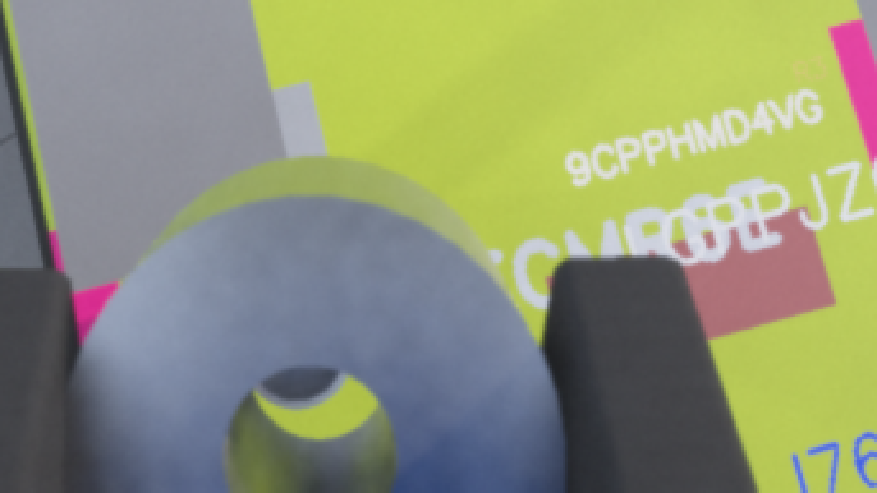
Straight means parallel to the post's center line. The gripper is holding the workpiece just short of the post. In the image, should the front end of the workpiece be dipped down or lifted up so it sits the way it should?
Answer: down
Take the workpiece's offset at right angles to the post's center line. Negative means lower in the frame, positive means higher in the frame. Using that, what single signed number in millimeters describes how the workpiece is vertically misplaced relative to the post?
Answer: -0.6 mm
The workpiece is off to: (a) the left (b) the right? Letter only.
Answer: b
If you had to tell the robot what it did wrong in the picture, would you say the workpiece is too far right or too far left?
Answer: I'd say it's too far right.
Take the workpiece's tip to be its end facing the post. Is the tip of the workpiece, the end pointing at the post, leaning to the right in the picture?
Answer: Yes
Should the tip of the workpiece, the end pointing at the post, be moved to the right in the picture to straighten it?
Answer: No
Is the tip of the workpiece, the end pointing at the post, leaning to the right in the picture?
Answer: Yes
